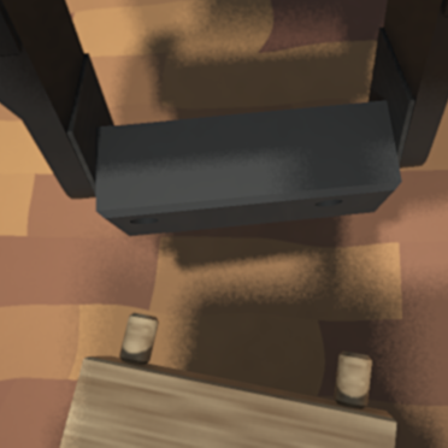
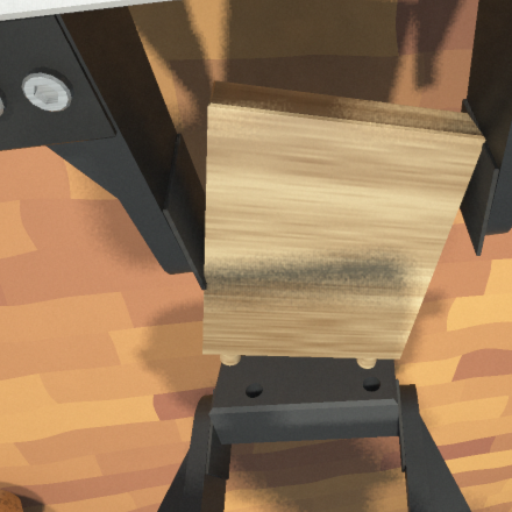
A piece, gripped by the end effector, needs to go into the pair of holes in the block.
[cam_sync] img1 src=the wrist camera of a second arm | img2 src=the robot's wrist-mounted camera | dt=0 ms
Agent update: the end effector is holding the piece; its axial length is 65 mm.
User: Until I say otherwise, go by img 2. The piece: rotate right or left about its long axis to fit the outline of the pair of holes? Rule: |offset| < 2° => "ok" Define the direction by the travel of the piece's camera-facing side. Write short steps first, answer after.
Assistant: Across its tip, its midline runs from (220, 358) to (374, 362)
Matched to the pair of holes, that would run from (221, 351) to (375, 369)
So it's rolled about 7° right
Answer: Left

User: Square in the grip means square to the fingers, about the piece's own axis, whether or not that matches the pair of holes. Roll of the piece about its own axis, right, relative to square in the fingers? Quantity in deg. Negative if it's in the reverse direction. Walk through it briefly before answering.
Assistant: Across its tip, its midline runs from (220, 358) to (374, 362)
Square in the fingers, that would run from (220, 357) to (374, 364)
So it's rolled about 1° right
Answer: 1

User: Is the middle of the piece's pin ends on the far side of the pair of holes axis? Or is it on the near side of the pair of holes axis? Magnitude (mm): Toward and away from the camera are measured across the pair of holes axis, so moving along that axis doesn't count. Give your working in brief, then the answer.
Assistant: Img 2: tip at (299, 360), pair of holes at (312, 387)
Img 1: tip at (246, 333), pair of holes at (236, 212)
Let g be the gap along the axis, d the offset away from img 2's camera, and s the offset to the right in img 2
s ≈ -1.8 mm
In img 2 it looks 6.6 mm out along the axis: 0.61 g + 0.8 d + 0.01 s = 6.6
In img 1 it looks 18.2 mm out along the axis: 0.98 g + 0.21 d + 0.06 s = 18.2
Solving: g = 20.2 mm, d = -7.1 mm
Answer: Near side, 7.1 mm

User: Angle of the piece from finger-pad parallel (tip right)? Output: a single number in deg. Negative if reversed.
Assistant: -15

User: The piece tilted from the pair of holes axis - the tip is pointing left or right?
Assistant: Left

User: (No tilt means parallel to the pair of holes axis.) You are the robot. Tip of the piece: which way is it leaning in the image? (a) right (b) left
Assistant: b

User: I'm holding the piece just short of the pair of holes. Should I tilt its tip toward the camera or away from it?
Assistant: Toward the camera.
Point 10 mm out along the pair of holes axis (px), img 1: (241, 269)
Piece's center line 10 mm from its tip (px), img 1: (234, 405)
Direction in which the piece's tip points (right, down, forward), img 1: [0.17, -0.93, 0.32]
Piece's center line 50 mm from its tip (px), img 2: (335, 186)
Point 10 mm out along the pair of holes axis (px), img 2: (307, 363)
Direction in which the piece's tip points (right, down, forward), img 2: [-0.18, 0.78, 0.60]
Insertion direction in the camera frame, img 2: [0.09, 0.80, 0.59]
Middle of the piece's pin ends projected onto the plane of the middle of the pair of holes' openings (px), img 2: (310, 410)
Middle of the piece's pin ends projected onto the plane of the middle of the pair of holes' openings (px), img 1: (235, 202)
